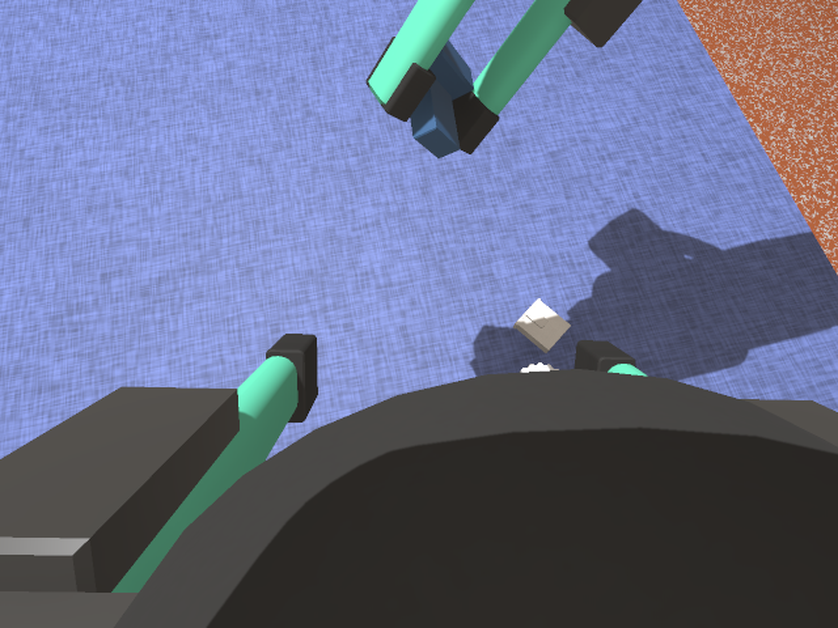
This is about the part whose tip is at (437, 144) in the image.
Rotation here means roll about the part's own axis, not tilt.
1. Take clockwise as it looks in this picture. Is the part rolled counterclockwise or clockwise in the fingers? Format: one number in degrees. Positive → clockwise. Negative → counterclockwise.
13

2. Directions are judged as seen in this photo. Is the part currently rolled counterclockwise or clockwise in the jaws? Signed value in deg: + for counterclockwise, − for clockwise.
-13

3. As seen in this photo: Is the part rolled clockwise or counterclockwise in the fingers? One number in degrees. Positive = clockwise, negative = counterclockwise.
13

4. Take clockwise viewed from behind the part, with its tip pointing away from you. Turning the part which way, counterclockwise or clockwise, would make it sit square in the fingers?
clockwise
